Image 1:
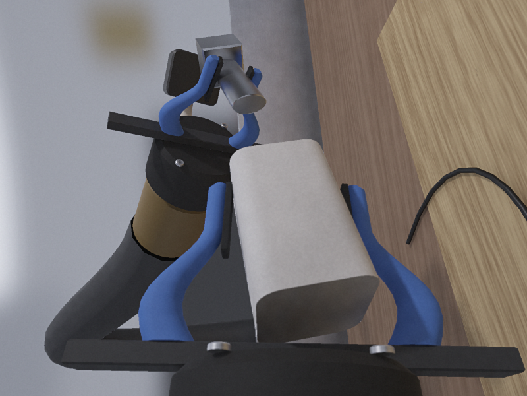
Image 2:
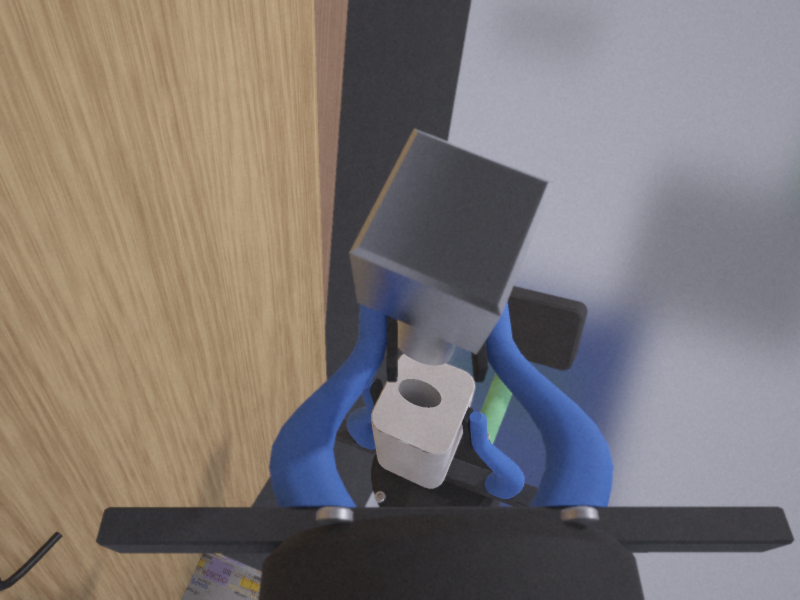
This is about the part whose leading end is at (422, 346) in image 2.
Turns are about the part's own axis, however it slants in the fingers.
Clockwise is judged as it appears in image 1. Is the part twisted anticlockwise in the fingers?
Yes

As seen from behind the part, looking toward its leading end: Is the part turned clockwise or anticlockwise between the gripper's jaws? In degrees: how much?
24.2° clockwise
